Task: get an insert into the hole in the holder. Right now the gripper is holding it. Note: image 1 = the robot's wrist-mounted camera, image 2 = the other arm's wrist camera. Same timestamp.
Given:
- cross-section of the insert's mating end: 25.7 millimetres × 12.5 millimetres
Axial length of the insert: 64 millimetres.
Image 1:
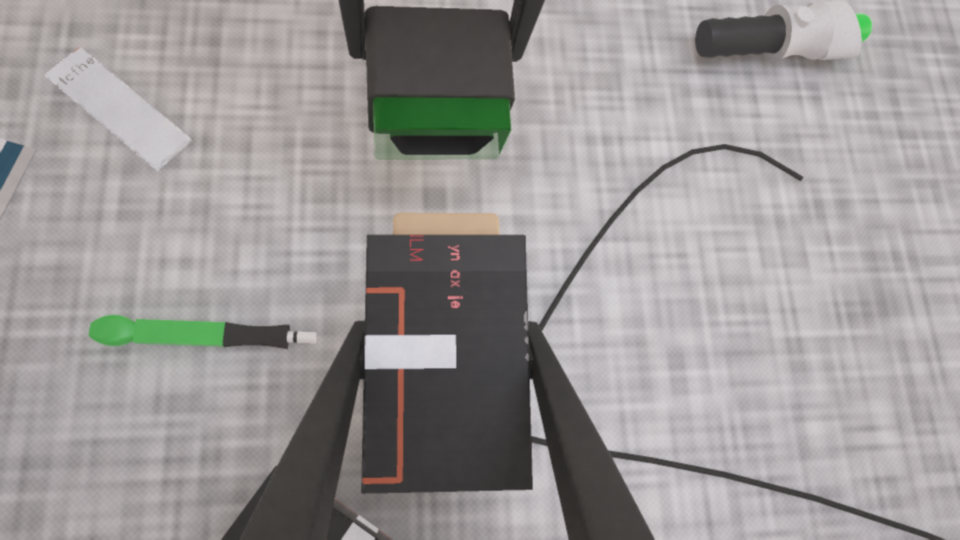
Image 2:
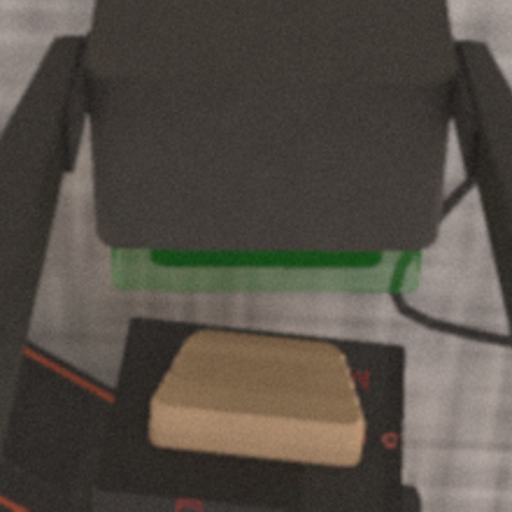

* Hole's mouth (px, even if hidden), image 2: [266, 224]
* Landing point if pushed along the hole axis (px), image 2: [265, 252]
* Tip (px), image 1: [446, 219]
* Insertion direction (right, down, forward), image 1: [-0.06, -0.98, 0.20]
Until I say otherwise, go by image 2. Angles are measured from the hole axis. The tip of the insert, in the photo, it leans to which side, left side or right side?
right
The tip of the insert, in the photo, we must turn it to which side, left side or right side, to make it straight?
left
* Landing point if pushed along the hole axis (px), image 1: [441, 139]
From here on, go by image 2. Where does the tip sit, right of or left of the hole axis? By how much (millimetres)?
Left, 0.1 mm
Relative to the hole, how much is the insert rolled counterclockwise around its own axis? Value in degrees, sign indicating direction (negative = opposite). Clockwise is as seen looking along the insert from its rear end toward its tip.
5
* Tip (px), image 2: [262, 374]
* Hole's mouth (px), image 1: [440, 145]
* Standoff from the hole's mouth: 21.4 mm
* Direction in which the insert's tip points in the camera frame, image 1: [-0.01, -0.98, 0.20]
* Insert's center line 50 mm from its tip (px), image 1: [446, 424]
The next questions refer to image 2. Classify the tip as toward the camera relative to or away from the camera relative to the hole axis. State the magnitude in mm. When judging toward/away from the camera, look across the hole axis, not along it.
Toward, 4.3 mm
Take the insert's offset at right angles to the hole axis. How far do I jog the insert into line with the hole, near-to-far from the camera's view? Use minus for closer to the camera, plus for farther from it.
+4.3 mm
